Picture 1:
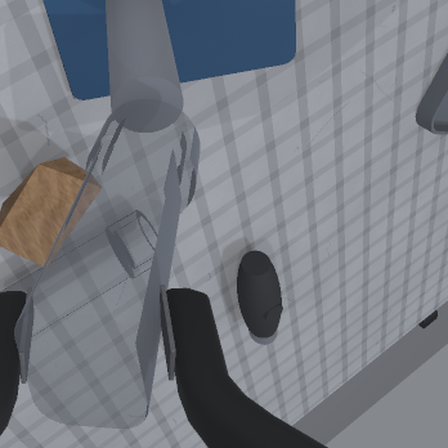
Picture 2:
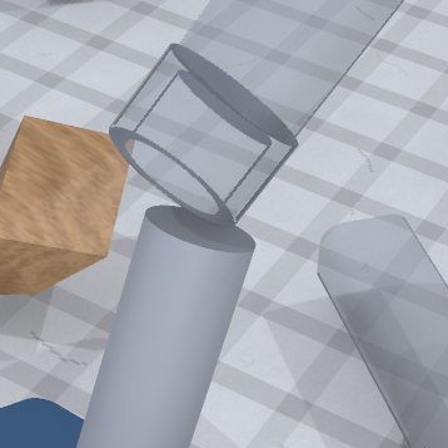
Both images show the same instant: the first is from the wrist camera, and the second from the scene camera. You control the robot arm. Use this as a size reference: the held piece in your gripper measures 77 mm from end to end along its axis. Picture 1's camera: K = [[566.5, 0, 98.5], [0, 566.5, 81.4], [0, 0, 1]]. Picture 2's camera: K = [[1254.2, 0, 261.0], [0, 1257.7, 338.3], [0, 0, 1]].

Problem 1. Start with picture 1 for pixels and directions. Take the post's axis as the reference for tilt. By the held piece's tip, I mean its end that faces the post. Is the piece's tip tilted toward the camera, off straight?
No.
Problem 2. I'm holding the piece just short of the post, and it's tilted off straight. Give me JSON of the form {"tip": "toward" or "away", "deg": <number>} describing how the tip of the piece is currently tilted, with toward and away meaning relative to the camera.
{"tip": "away", "deg": 17}
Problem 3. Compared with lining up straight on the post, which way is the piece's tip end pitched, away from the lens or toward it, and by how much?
Away from the lens, 17°
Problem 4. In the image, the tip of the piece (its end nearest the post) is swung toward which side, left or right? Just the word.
right
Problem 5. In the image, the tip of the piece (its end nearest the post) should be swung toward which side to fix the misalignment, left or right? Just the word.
left
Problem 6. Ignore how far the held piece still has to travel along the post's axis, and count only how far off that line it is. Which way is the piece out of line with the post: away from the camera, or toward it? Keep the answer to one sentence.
It is out of line away from the camera.
